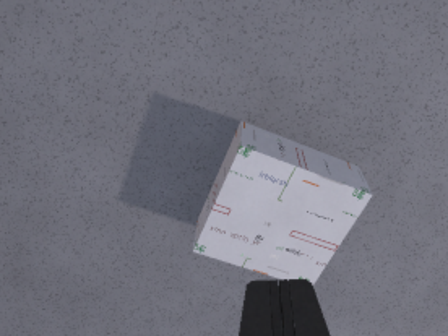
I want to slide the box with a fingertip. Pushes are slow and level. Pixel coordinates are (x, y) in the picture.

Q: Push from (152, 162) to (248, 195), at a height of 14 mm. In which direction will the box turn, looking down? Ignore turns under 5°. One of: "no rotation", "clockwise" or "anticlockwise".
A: no rotation
